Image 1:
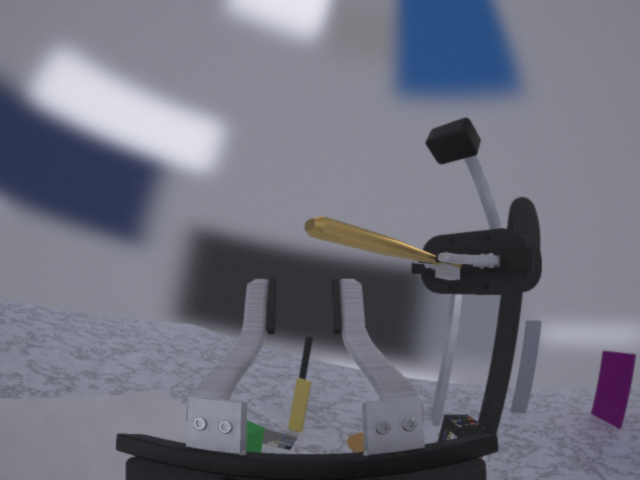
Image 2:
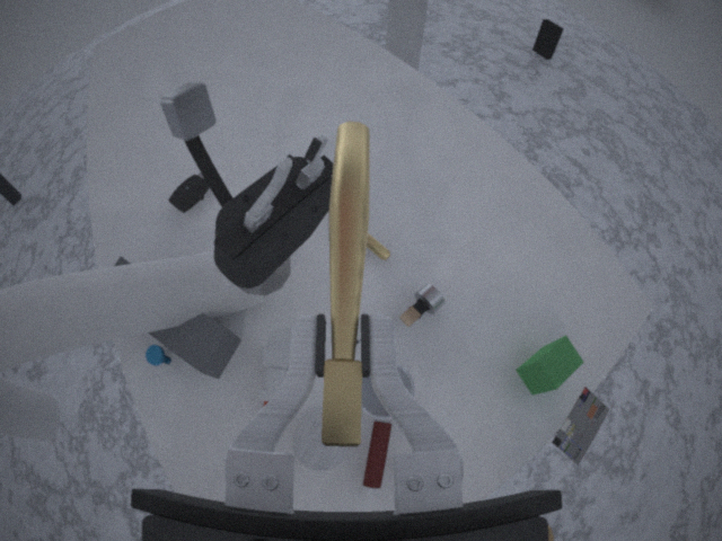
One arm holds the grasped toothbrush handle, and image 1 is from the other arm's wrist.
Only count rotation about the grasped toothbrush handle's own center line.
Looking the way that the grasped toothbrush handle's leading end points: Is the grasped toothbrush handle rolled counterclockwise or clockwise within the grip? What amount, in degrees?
4° clockwise

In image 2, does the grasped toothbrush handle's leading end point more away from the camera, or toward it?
away
